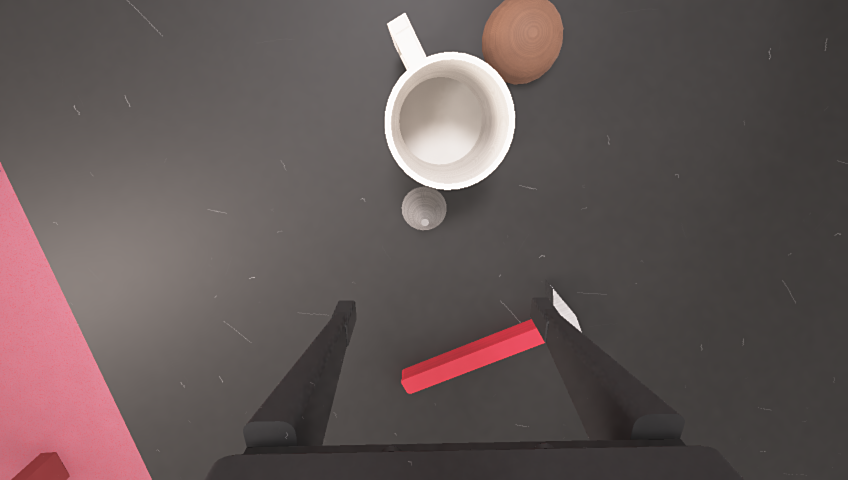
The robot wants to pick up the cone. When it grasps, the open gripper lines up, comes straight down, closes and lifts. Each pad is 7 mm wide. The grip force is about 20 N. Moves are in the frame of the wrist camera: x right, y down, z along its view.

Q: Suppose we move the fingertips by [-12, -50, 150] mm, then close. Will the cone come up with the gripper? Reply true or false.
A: true

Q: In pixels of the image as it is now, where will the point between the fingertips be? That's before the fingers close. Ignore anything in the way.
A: [420, 218]

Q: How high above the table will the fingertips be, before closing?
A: 25 mm

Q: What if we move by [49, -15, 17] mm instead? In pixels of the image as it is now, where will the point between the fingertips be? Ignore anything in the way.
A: [540, 272]

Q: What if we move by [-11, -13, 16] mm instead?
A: [419, 275]

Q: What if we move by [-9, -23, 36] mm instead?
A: [423, 254]

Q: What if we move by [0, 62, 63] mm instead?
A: [437, 387]
